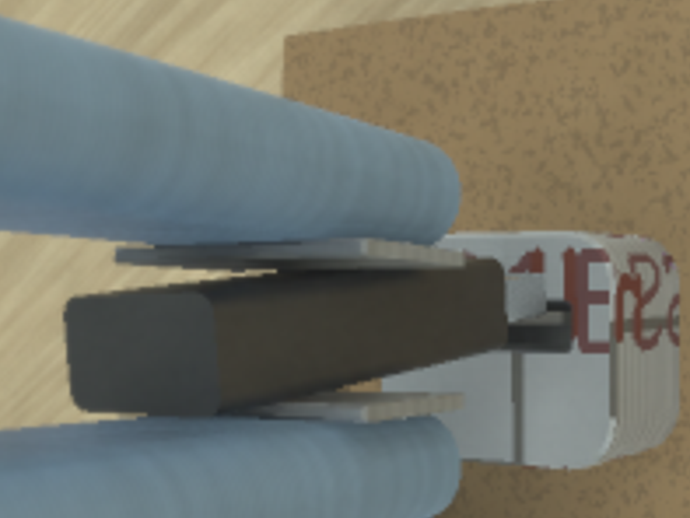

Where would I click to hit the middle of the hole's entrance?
(519, 326)
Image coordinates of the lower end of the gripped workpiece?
(497, 294)
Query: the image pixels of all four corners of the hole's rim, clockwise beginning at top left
(469, 302), (570, 302), (570, 351), (469, 348)
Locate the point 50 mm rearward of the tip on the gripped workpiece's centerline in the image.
(172, 349)
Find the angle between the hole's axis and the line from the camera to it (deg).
30 degrees
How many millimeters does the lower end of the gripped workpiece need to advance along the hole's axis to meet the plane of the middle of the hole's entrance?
1.4 mm
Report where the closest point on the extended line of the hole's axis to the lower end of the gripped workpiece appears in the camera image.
(512, 326)
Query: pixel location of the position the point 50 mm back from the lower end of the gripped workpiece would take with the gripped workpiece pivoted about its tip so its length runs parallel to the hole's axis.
(159, 304)
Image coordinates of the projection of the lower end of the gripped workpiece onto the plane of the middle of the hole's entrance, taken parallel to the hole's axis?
(504, 294)
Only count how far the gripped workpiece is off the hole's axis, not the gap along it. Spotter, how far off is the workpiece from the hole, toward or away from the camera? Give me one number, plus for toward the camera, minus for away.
-1.7 mm
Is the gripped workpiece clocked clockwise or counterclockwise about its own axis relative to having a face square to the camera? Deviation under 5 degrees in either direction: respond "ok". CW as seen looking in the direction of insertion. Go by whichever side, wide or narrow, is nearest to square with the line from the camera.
Clockwise
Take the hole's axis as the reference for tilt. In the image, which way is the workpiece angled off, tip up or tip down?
Tip up
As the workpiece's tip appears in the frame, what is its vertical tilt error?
Tip tilted up
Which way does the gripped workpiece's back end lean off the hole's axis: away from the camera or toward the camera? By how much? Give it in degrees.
Toward, 1 degree
